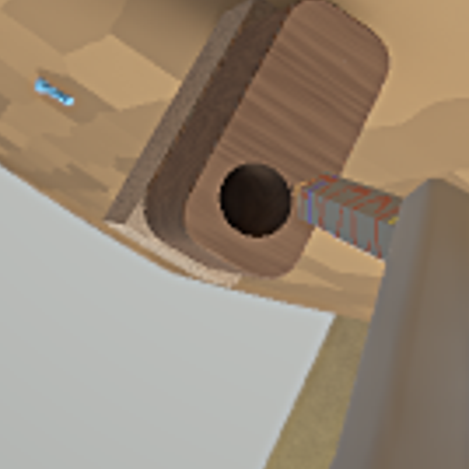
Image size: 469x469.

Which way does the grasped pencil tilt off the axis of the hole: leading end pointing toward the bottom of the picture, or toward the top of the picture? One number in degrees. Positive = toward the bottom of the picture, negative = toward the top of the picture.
-9
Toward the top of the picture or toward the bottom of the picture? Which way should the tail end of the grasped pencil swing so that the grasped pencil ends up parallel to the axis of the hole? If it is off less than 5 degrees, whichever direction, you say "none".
up
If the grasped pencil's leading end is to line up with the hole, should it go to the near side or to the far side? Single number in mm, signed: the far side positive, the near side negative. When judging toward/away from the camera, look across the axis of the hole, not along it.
4
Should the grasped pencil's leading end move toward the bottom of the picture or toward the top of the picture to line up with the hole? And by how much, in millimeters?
down, 2 mm
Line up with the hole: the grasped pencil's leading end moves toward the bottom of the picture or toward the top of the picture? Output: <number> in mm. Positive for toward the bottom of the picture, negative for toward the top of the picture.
2
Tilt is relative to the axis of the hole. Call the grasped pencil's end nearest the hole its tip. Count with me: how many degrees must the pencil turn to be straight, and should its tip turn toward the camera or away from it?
6 degrees, toward the camera.
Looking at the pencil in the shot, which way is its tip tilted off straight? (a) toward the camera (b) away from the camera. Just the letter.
b
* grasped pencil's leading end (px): (294, 187)
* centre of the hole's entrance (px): (256, 199)
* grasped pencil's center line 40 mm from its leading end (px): (376, 223)
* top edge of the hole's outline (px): (253, 162)
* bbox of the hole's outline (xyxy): [219, 162, 291, 237]
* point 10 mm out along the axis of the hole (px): (273, 199)
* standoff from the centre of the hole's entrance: 32 mm
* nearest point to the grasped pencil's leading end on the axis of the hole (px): (315, 198)
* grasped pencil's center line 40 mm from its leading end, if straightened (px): (399, 180)
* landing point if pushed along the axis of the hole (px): (237, 190)
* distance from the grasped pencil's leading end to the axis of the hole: 5 mm
